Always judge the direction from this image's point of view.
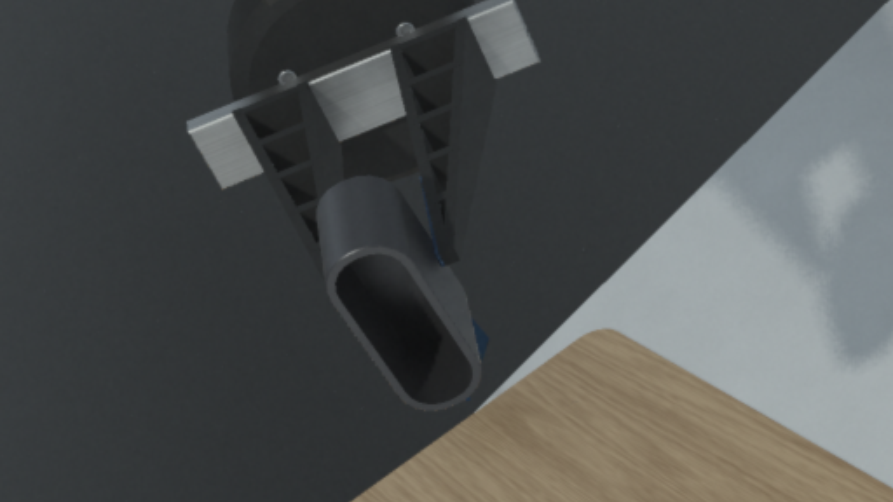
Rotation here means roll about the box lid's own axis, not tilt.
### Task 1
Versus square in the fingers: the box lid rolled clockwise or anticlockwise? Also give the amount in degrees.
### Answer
anticlockwise, 5°
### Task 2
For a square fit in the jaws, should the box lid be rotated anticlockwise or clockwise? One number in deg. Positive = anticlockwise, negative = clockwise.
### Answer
-5
